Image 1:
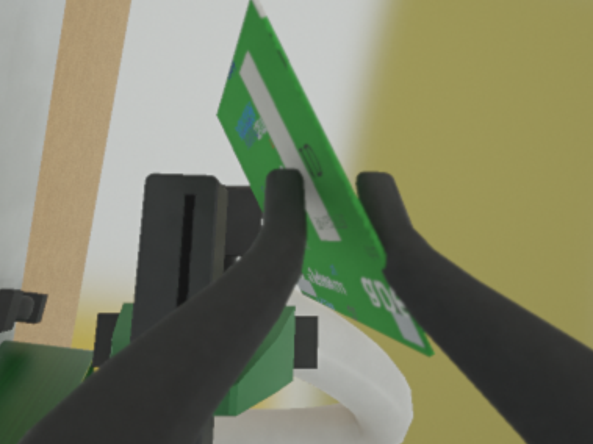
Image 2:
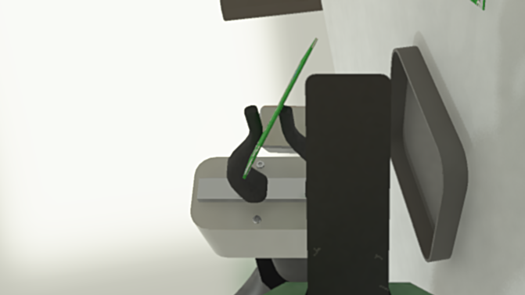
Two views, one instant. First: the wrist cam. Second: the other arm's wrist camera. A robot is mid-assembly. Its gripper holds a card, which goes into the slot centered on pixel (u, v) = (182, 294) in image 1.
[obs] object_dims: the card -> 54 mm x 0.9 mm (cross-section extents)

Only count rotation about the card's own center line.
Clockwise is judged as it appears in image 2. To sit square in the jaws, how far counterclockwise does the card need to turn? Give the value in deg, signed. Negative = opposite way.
+29
